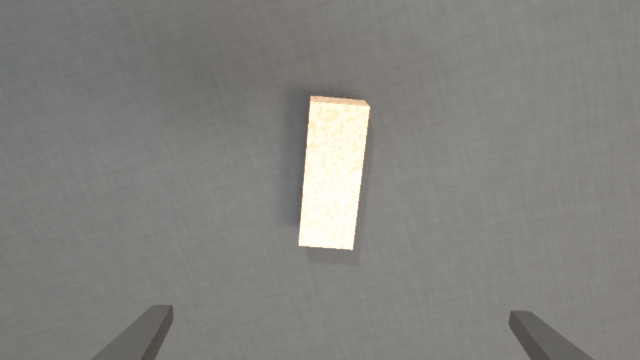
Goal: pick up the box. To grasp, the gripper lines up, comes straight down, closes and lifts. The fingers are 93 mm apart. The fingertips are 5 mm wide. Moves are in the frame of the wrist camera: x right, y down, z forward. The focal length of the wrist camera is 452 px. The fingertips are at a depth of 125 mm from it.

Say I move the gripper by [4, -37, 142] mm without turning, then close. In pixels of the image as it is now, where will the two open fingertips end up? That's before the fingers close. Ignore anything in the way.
[258, 178] and [416, 182]

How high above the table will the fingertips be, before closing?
6 mm

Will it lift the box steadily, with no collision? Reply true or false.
true

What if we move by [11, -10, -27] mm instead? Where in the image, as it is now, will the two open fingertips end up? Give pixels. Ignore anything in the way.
[182, 303] and [612, 310]

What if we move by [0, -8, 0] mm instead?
[173, 281] and [509, 287]
